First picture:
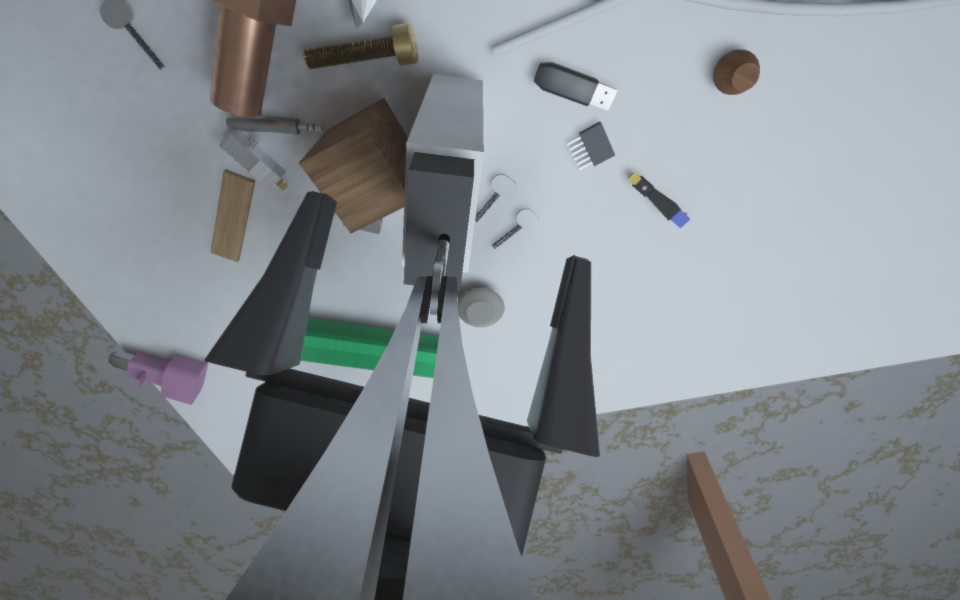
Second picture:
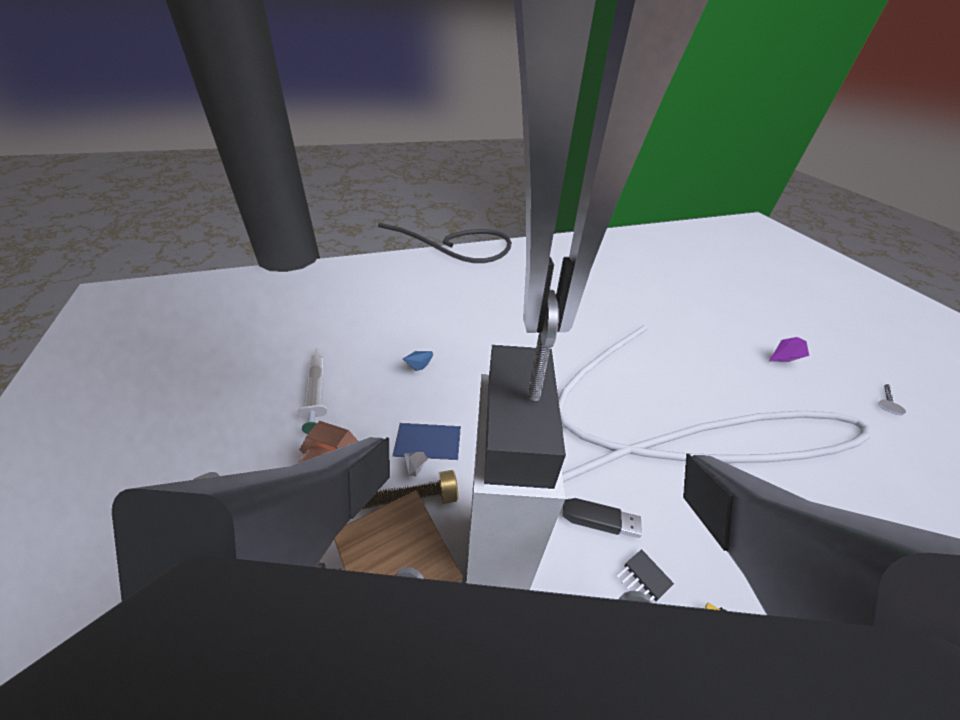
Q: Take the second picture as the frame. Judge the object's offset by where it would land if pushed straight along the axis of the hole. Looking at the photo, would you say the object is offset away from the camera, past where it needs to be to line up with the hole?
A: No
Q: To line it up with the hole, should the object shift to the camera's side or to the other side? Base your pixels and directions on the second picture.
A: the other side
